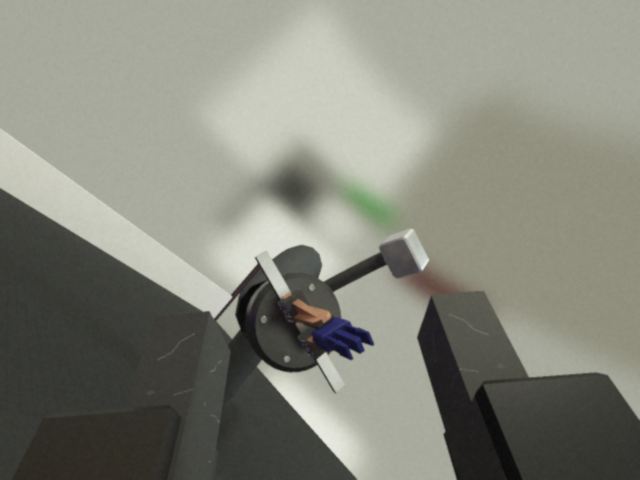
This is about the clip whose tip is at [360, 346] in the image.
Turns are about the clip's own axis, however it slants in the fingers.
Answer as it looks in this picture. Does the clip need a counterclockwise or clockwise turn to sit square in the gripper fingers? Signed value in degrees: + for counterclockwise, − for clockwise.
5

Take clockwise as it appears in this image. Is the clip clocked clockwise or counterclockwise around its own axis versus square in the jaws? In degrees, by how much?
5° clockwise

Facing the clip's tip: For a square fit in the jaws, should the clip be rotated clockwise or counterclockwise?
Counterclockwise

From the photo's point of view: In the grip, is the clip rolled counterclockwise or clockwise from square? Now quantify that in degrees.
5° clockwise
